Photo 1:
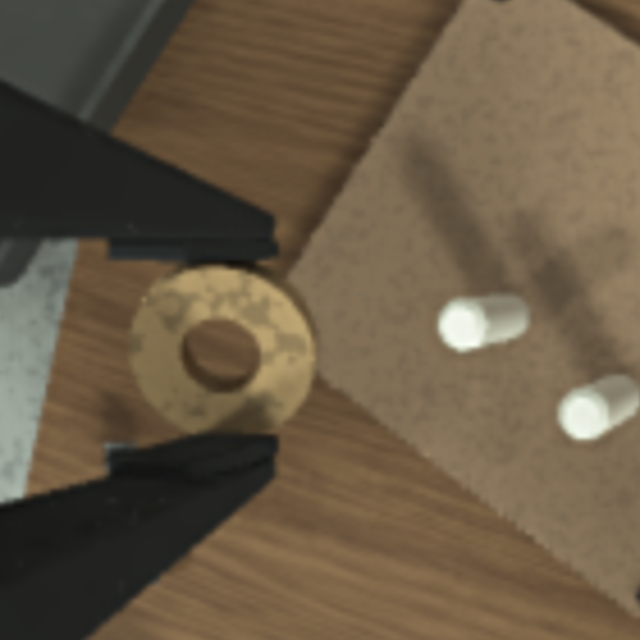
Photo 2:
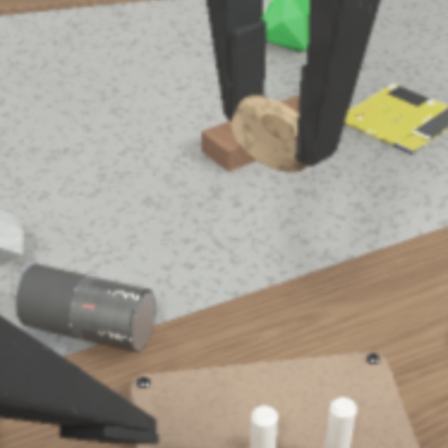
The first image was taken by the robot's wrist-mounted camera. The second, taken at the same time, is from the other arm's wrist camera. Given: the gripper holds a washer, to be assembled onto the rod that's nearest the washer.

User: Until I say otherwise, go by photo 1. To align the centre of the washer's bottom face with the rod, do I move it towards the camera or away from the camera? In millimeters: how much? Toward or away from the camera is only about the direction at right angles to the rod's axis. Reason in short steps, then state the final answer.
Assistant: Photo 1: leading end at [227, 340], rod at [459, 324]
Photo 2: leading end at [270, 141], rod at [264, 413]
Let g be the gap along the axis, d the offset away from photo 1's camera, and s the offset downward in photo 1
s ≈ -3.0 mm
In photo 1 it looks 26.6 mm out along the axis: 0.3 g + 0.95 d + 0.02 s = 26.6
In photo 2 it looks 65.7 mm out along the axis: 0.68 g - 0.61 d - 0.41 s = 65.7
Solving: g = 93.5 mm, d = -1.5 mm
Answer: away, 1.5 mm
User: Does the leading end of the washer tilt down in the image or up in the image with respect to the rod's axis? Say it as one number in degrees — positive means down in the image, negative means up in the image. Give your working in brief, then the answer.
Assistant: Leading end at [227, 340]
10 mm back along its center line: [211, 377]
If it were straight, that would be at [186, 346]
The difference has a component of 34.4 px down in the image
At about 9.18 px/mm, that's 34.4 / 9.18 = 3.7 mm
Its rear end leans asin(3.7 / 10) = 22° that way, so its leading end points up in the image
Answer: -22
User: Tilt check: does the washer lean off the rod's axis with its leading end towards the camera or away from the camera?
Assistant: away
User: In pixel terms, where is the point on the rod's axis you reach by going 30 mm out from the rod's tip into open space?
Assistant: [401, 335]
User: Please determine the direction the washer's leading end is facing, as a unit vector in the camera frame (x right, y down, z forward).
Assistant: [0.06, -0.34, 0.94]
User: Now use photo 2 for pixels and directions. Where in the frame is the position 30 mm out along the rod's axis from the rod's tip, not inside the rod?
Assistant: [267, 344]
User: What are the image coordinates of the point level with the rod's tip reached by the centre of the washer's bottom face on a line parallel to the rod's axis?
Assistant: [259, 406]
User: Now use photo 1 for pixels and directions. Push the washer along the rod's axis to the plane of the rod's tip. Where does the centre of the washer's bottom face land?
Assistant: [466, 306]
